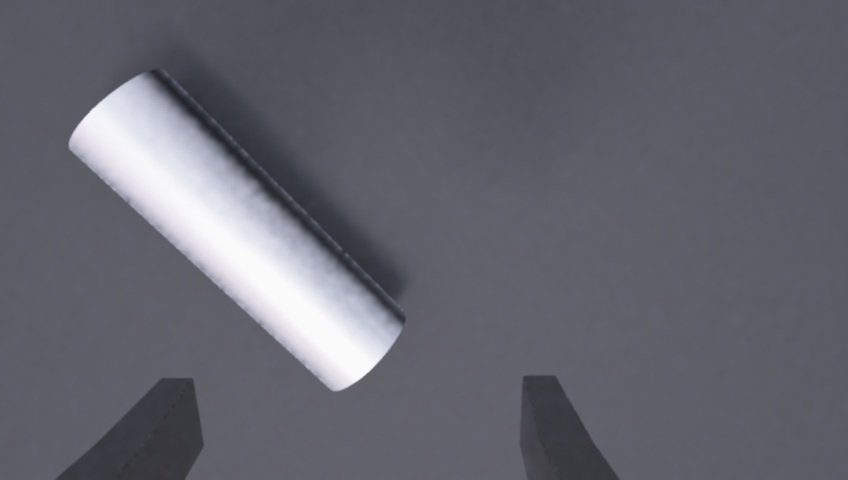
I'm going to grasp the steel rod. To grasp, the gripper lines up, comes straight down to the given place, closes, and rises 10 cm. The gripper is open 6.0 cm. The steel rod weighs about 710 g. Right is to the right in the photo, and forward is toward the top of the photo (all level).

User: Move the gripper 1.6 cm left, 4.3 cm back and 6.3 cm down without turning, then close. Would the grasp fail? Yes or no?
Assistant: Yes

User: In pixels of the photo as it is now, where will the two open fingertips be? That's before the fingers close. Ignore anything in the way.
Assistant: (243, 408) and (434, 406)

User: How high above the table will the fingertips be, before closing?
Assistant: 2.8 cm

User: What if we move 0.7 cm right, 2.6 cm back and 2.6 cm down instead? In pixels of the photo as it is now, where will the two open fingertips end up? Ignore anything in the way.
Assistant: (279, 441) and (527, 440)

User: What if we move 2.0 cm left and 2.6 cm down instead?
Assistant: (156, 344) and (418, 342)

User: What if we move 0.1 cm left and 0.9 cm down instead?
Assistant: (209, 386) and (507, 384)

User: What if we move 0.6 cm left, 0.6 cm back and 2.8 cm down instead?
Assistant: (222, 365) and (477, 363)

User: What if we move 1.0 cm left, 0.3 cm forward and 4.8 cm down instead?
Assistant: (228, 292) and (455, 290)

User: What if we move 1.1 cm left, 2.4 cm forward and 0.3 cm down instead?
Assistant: (129, 288) and (466, 285)

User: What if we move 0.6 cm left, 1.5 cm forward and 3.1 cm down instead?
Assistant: (217, 277) and (477, 274)
